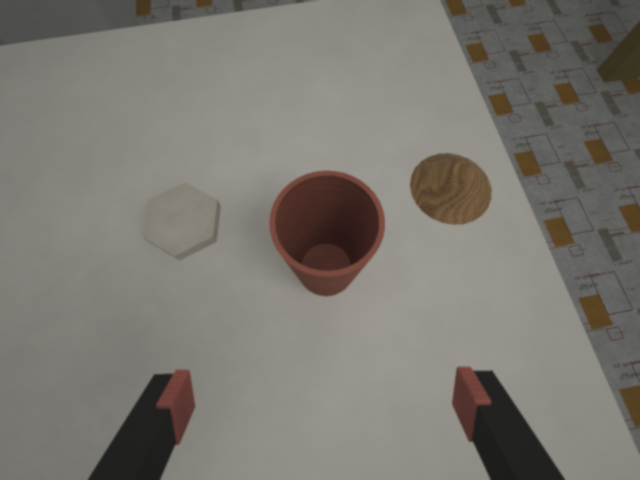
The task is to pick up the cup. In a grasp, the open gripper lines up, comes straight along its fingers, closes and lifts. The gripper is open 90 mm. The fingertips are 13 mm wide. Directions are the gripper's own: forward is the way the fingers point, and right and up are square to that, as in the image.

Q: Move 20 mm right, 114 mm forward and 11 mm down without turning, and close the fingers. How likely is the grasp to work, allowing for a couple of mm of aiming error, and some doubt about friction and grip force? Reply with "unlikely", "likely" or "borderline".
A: unlikely

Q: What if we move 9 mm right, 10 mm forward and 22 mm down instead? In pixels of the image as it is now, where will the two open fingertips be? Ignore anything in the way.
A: (230, 416) and (461, 414)

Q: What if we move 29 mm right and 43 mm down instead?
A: (281, 479) and (516, 476)
